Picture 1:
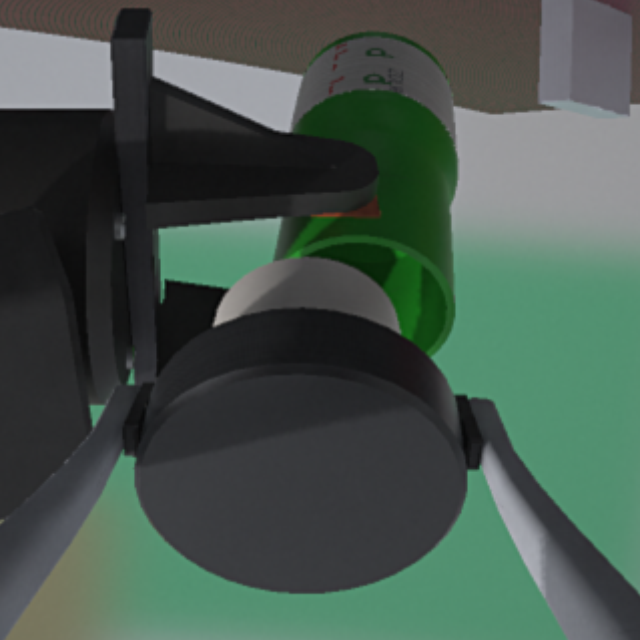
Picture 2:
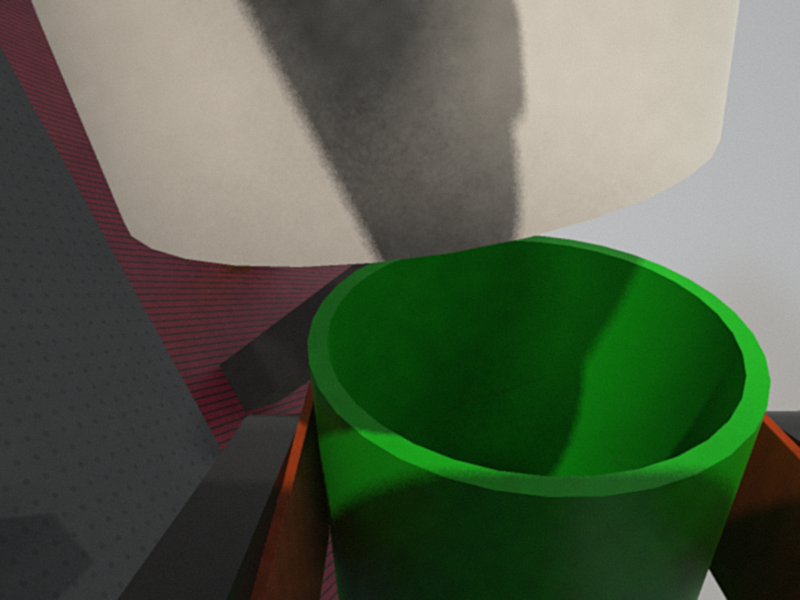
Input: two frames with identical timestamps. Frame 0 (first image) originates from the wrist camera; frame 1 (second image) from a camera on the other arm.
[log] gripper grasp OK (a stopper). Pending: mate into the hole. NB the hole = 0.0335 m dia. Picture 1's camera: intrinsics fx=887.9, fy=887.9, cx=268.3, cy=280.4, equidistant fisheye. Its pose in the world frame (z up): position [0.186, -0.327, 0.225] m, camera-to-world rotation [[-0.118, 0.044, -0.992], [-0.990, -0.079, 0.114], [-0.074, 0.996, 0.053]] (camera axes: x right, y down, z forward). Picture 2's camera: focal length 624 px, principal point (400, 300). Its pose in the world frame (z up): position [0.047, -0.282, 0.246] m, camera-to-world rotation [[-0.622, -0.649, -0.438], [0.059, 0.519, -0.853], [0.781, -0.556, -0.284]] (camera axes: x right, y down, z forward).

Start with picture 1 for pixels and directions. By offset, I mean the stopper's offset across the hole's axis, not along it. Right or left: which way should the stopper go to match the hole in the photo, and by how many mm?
Right, 9.1 mm
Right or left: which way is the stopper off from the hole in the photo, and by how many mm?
Left, 9.1 mm
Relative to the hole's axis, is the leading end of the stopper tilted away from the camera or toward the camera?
away
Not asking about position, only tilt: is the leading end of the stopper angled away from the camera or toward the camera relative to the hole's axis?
away
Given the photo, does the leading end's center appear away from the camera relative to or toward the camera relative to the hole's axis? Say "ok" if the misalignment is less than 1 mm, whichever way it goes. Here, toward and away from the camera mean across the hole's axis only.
toward
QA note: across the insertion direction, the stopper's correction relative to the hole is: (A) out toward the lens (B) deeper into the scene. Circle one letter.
B
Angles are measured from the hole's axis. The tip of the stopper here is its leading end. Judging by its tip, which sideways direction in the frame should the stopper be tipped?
Right
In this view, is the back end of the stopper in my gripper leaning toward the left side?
No
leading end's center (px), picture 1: (306, 336)
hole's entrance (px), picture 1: (359, 312)
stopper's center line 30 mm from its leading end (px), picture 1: (301, 461)
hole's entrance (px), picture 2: (525, 326)
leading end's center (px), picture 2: (410, 148)
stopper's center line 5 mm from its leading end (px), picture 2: (398, 55)
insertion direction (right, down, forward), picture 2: [0.02, 0.86, 0.52]
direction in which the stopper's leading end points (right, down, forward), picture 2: [0.14, 0.88, 0.45]
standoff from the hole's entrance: 18.4 mm
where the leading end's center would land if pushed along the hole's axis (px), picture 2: (414, 399)
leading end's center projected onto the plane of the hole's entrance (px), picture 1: (316, 267)
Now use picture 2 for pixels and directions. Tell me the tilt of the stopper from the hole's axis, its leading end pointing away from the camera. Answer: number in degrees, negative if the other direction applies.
-3
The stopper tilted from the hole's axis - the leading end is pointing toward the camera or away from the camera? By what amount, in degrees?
toward, 3°
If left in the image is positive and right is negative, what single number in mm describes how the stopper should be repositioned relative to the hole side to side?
-8.3 mm
